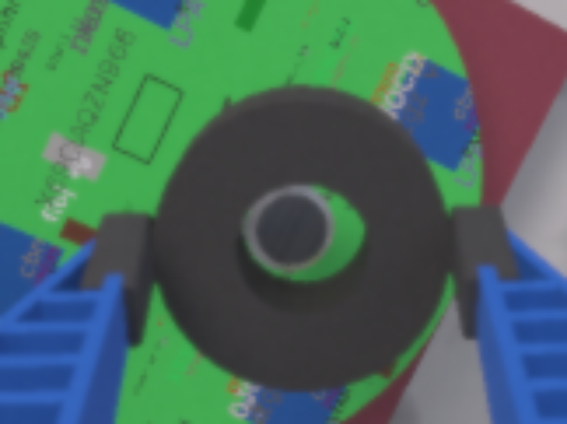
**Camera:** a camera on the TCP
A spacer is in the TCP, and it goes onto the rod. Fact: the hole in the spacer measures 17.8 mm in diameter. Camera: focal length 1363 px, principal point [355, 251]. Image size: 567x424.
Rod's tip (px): [292, 230]
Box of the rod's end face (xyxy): [256, 194, 327, 265]
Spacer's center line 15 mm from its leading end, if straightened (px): [324, 245]

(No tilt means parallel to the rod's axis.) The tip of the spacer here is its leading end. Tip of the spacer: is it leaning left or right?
Right.

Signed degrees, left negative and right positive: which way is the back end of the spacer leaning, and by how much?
-12°

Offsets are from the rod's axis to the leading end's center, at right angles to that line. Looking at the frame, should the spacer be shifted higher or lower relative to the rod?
Lower
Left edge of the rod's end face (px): [256, 231]
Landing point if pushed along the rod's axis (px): [290, 207]
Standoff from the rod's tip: 11.0 mm
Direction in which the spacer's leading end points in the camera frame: [-0.03, -0.25, 0.97]
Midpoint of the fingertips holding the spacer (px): [302, 238]
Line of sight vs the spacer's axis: 13°
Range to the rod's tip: 21.0 cm
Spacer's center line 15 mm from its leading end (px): [302, 247]
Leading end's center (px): [303, 222]
